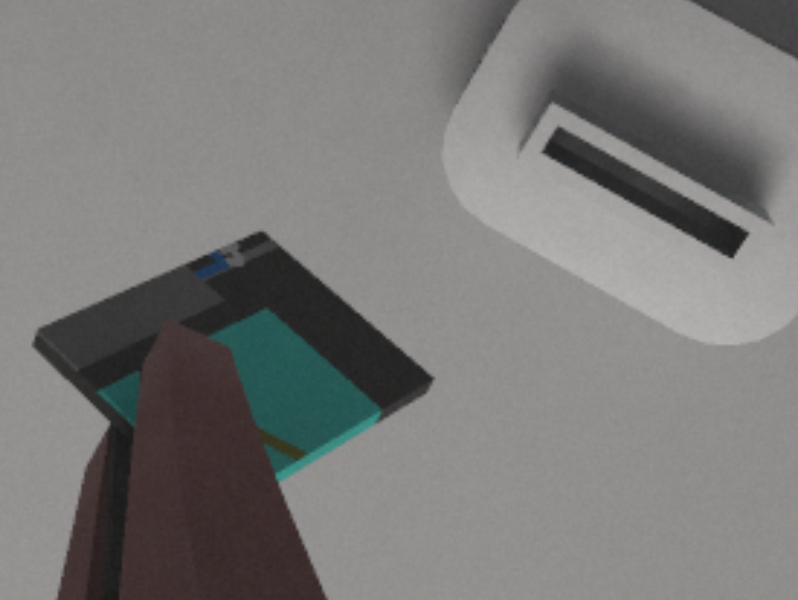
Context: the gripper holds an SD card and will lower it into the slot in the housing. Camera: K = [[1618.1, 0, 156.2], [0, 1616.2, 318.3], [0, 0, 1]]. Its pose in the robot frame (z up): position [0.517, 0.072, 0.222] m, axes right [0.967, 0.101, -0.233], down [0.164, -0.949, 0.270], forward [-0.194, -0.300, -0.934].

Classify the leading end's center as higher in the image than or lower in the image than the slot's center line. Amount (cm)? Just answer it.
0.54 cm lower
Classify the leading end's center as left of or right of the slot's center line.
Left
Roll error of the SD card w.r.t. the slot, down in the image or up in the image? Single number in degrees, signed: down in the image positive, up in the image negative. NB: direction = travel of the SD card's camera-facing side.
0
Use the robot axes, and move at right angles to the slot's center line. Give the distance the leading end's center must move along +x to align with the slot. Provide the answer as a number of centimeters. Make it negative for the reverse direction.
2.98
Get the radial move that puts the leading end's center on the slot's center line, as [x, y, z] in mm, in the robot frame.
[29.8, 8.6, 0.0]
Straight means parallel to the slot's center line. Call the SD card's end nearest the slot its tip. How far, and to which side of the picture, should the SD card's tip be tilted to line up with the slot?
30° to the left
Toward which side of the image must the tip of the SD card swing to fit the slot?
Left
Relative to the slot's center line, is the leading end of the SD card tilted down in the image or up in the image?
Up
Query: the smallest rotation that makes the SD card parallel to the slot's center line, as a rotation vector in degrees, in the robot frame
[-10, 29, 0]
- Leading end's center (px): (343, 309)
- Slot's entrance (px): (644, 192)
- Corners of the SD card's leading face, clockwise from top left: (263, 229), (436, 377), (427, 392), (256, 244)
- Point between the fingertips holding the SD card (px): (156, 400)
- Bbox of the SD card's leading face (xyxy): [256, 229, 436, 392]
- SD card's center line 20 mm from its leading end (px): (211, 377)
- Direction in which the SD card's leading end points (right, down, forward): [0.68, -0.32, 0.66]
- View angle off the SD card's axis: 43°
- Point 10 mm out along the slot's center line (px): (649, 209)
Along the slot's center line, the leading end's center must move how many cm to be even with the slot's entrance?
Unclear from nearly end-on: probably 3.60 to 5.70 cm. A look from the side would help.
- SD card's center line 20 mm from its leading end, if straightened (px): (315, 368)
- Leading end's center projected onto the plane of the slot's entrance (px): (383, 223)
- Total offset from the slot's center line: 3.10 cm
